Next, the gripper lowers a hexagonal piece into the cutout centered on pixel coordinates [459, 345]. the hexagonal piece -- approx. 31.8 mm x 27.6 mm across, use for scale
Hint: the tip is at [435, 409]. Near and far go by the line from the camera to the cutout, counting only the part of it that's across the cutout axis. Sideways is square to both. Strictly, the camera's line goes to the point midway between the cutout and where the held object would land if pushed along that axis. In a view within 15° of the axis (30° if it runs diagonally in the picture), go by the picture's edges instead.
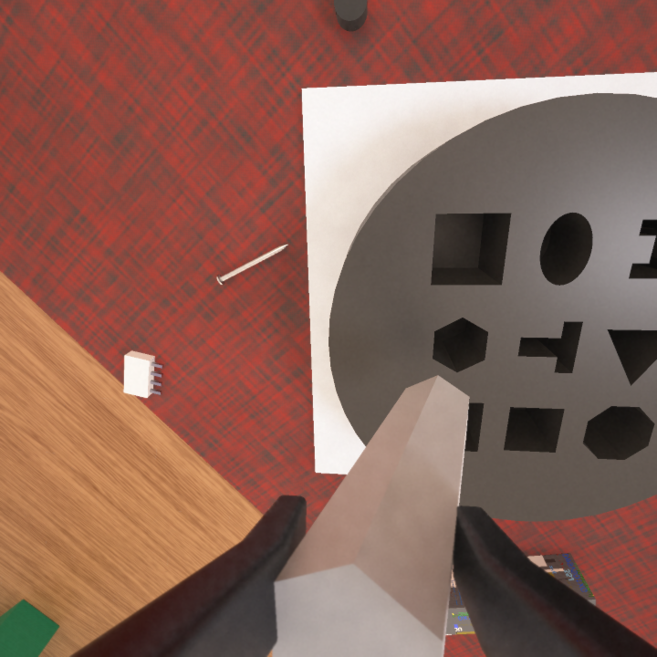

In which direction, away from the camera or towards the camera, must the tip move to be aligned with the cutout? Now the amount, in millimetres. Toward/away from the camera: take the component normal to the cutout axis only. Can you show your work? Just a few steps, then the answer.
Tip at [435, 409], cutout at [459, 345]
Gap along the axis ≈ 45.8 mm
Pushed straight in, it lands at [422, 366]
Its miss has a component of 6.4 px away from the camera
Scale that way ≈ 1.66 px/mm
Offset = 6.4 / 1.66 = 3.9 mm
=> 3.9 mm towards
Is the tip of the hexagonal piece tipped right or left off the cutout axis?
Right
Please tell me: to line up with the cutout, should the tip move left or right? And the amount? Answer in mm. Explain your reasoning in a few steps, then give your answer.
Tip at [435, 409], cutout at [459, 345]
Gap along the axis ≈ 45.8 mm
Pushed straight in, it lands at [422, 366]
Its miss has a component of 42.1 px left
Scale that way ≈ 1.86 px/mm
Offset = 42.1 / 1.86 = 22.6 mm
=> 22.6 mm right
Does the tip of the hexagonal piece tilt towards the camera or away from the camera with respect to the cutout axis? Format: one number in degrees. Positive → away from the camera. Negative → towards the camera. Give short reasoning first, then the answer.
Tip at [435, 409]
50 mm back along its center line: [418, 456]
If it were straight, that would be at [458, 489]
The difference has a component of 37.2 px towards the camera
At about 2.55 px/mm, that's 37.2 / 2.55 = 14.6 mm
Its rear end leans asin(14.6 / 50) = 17° that way, so its tip points away from the camera
=> 17
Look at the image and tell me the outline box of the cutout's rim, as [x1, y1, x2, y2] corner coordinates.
[432, 319, 487, 371]
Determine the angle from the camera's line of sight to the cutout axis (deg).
25
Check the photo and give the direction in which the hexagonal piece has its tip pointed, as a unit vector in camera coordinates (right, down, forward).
[0.36, -0.12, 0.92]
